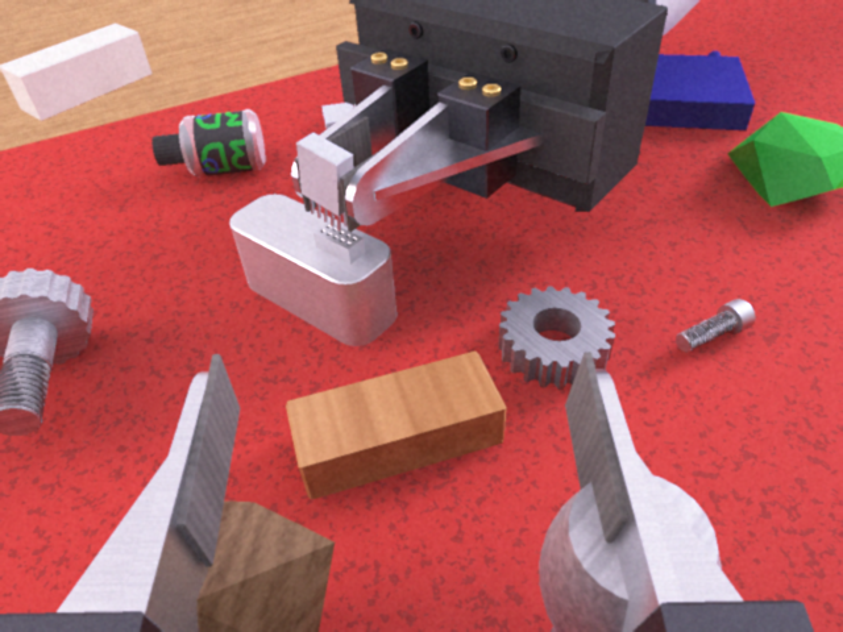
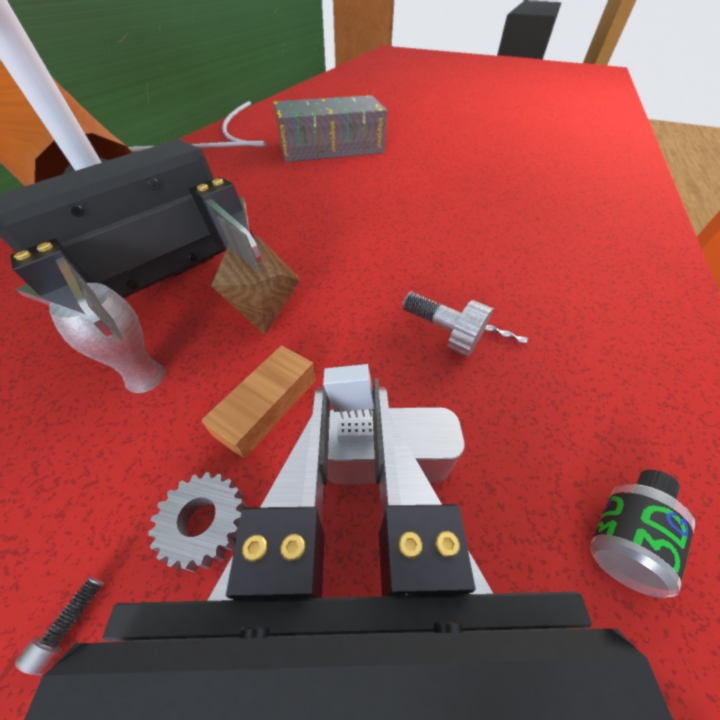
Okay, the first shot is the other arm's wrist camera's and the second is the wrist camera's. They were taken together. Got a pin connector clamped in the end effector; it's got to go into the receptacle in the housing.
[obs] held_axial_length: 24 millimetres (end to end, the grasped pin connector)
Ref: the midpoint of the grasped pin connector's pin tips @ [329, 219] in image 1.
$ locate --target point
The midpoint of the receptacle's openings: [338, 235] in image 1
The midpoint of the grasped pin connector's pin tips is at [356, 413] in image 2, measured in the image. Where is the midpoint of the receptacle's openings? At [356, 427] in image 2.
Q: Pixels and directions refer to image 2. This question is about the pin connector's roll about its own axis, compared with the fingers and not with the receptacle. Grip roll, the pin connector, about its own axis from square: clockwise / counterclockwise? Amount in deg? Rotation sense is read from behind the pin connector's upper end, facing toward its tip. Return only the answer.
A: clockwise, 0.1°
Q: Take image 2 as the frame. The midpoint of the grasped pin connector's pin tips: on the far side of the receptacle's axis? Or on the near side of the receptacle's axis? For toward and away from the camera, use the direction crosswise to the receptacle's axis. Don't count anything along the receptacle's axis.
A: far side
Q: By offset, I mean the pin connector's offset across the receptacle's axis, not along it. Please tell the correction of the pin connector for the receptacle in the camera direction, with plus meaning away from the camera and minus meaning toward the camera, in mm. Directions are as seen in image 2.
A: -2.0 mm
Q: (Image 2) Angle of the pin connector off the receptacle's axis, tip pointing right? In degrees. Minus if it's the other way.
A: 8.5
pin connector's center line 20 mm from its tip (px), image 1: [325, 160]
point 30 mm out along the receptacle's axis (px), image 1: [322, 141]
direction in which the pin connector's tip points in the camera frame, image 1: [-0.06, 0.64, 0.77]
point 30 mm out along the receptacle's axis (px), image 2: [356, 380]
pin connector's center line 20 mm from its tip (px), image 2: [347, 381]
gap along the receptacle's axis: 6.7 mm
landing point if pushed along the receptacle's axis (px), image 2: [356, 422]
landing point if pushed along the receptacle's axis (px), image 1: [332, 238]
